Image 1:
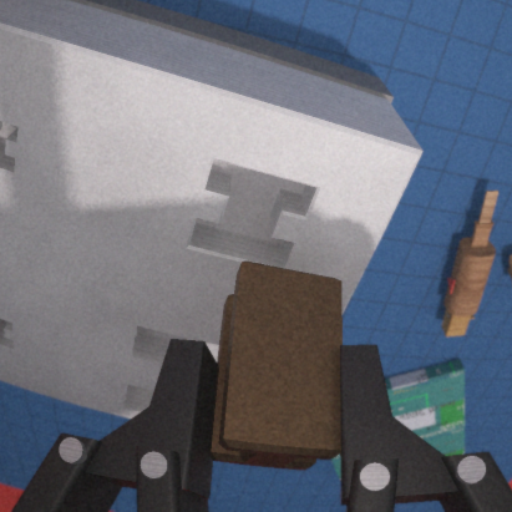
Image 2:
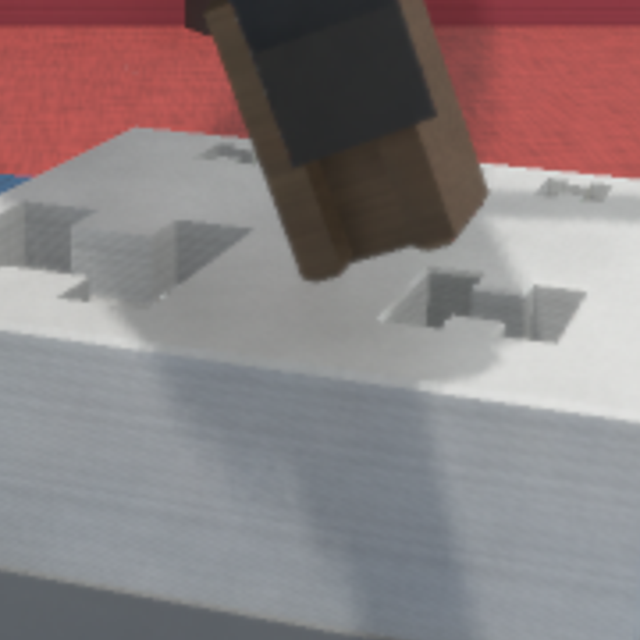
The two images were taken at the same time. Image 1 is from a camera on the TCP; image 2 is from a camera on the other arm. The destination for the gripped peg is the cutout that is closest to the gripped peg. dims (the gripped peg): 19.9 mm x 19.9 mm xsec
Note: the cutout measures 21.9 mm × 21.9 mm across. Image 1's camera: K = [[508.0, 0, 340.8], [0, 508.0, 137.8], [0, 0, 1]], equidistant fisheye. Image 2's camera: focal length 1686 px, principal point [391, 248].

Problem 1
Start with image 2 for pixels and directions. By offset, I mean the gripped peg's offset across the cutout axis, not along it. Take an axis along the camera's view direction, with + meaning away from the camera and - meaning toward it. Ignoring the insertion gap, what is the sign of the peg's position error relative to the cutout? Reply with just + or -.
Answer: -
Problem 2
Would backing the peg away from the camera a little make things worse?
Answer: No
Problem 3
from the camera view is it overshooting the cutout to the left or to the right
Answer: to the left
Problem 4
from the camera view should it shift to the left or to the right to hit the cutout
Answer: to the right
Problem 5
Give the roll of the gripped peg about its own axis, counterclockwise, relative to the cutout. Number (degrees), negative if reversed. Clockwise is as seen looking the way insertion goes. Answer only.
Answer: 2
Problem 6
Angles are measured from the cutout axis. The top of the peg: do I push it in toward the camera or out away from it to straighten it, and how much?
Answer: In toward the camera, 5 degrees
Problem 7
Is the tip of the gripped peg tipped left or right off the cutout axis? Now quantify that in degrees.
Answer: Right, 21°
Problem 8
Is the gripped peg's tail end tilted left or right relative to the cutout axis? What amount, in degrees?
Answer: Left, 21°
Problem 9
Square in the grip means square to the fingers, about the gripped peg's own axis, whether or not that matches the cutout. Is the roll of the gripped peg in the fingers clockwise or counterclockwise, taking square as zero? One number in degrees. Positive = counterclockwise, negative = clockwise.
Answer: -20
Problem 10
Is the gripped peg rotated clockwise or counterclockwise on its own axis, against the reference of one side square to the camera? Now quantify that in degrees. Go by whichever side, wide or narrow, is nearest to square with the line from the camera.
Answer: Clockwise, 19°
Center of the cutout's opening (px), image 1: [250, 219]
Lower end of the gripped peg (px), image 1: [279, 289]
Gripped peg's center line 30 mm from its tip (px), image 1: [271, 431]
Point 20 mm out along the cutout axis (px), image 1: [250, 280]
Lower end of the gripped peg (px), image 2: [401, 243]
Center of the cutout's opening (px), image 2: [488, 302]
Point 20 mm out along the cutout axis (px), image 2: [495, 151]
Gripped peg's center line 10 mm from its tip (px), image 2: [374, 167]
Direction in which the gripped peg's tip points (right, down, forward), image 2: [0.33, 0.92, 0.19]
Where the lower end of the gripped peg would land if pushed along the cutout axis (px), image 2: [399, 315]
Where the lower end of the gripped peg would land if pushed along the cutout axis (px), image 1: [277, 262]
